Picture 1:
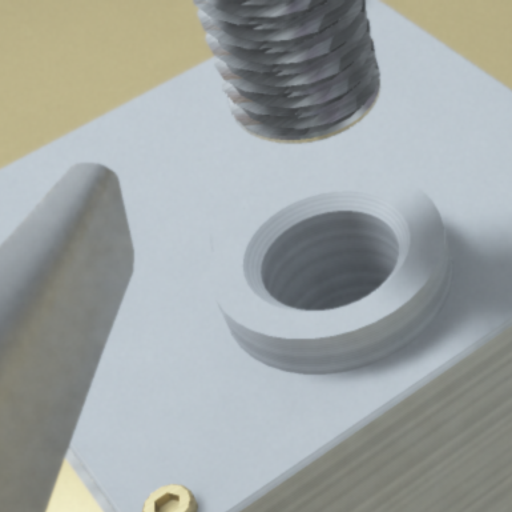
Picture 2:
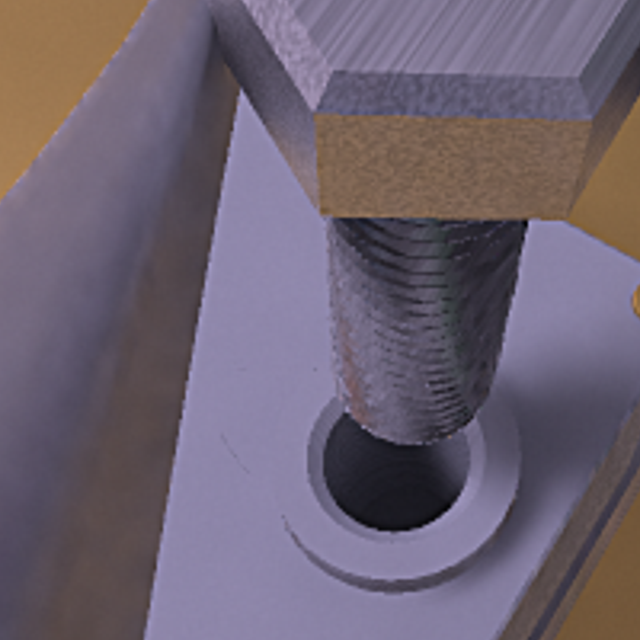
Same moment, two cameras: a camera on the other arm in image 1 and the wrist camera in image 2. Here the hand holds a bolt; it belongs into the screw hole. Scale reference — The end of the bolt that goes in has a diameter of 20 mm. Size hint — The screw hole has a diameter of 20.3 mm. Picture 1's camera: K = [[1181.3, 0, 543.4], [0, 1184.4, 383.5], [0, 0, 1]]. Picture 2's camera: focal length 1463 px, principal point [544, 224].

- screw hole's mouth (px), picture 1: [326, 249]
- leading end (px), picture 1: [306, 96]
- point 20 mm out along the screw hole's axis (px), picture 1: [288, 138]
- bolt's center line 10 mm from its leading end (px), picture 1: [288, 29]
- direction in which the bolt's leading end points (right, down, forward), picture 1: [0.06, 0.61, 0.79]
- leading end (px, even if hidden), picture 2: [413, 370]
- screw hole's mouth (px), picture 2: [396, 455]
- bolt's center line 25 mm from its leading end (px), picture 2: [420, 287]
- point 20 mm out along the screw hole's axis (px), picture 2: [390, 405]
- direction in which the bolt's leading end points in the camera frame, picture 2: [-0.11, 0.44, 0.89]
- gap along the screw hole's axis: 25.2 mm
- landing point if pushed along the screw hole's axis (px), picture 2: [418, 436]
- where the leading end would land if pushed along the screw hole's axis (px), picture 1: [352, 239]

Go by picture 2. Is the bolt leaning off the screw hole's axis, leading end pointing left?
yes

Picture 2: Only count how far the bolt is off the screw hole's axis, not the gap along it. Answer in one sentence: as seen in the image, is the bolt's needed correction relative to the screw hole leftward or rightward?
Its needed correction is leftward.

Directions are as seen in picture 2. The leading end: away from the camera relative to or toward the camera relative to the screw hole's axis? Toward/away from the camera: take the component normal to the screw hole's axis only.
away

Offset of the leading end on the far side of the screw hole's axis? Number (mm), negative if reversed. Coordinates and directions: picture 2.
2.3

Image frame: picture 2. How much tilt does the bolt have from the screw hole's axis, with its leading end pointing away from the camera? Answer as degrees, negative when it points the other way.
1

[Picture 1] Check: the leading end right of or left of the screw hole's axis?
right

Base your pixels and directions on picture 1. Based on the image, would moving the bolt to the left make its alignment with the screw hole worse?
No
